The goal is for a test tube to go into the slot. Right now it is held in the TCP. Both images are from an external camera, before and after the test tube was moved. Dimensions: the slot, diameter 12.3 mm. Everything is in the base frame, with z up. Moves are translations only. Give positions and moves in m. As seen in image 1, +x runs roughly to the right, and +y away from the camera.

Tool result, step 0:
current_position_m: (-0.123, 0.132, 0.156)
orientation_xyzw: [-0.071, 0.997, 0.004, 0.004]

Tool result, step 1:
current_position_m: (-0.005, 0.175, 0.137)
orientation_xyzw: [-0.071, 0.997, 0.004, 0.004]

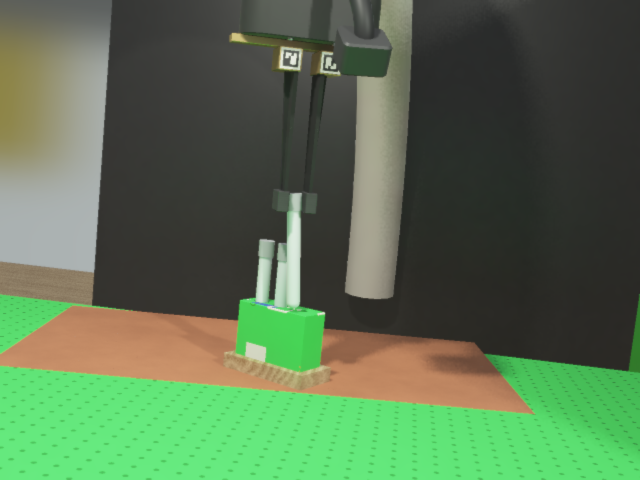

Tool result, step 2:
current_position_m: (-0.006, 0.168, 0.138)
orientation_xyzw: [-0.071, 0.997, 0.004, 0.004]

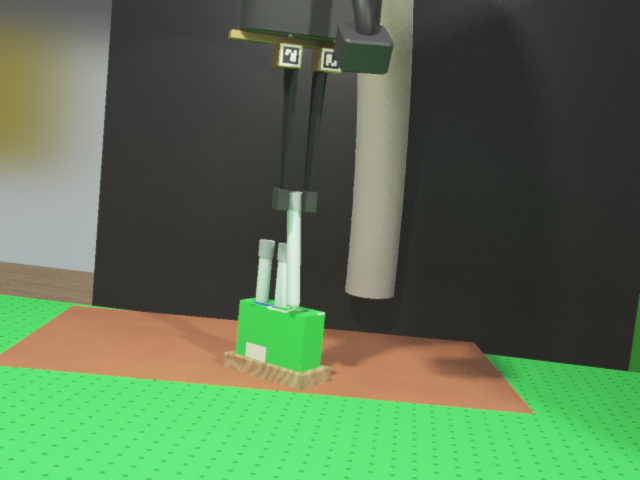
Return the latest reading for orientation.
[-0.071, 0.997, 0.004, 0.004]
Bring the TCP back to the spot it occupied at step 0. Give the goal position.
(-0.123, 0.132, 0.156)
